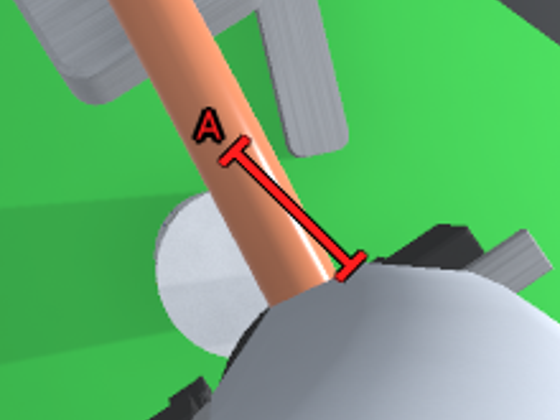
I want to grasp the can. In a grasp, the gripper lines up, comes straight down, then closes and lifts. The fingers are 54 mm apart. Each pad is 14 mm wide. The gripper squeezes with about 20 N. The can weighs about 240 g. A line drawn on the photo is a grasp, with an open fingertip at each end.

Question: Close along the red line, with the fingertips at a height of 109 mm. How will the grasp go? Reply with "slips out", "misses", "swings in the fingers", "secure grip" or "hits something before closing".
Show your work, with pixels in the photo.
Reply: Open fingertips: (234, 151) and (351, 266)
Way in: clear.
The fingers overlap it by 25 mm from their tips.
They meet a corner or a slope.
That's too steep for friction to hold.
Answer: slips out
